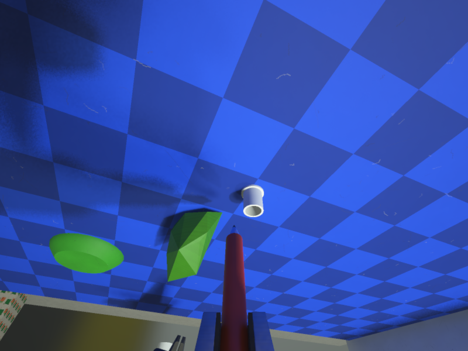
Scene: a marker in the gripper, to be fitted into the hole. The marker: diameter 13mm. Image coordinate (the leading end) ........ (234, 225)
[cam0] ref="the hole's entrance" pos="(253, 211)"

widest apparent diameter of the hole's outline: 16 px
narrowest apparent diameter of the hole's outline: 10 px
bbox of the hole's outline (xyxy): [245, 205, 261, 216]
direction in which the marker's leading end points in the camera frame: [0.00, -0.35, 0.94]
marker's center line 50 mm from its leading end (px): (234, 269)
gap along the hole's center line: 15 mm
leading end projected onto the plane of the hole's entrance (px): (234, 211)
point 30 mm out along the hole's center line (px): (255, 240)

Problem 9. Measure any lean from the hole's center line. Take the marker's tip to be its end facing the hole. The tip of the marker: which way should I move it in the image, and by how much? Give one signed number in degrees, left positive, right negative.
-2°

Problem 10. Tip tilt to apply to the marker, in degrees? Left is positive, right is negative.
-2°

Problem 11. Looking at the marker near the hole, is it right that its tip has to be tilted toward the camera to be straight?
Yes

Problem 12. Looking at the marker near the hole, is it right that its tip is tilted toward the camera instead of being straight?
No
